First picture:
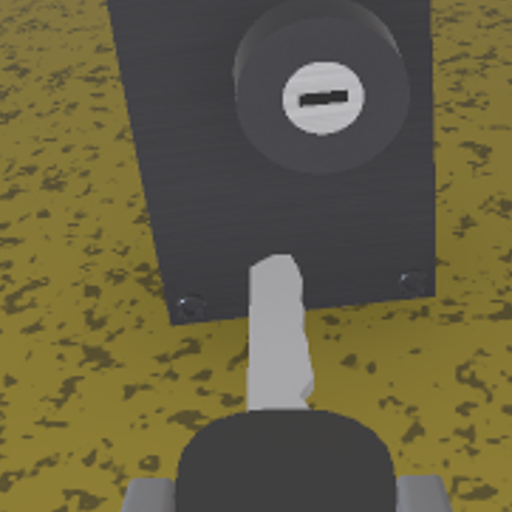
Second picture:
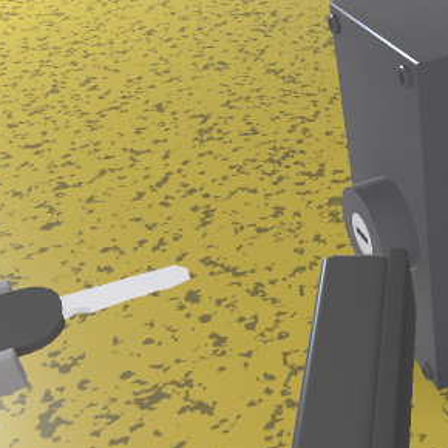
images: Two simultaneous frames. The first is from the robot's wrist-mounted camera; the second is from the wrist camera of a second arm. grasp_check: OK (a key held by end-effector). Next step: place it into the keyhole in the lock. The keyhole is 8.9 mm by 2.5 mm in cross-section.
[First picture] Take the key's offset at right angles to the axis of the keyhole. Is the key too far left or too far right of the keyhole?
left

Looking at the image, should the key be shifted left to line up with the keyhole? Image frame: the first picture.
No

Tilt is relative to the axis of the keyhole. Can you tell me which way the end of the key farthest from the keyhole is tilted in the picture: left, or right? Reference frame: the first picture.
Left
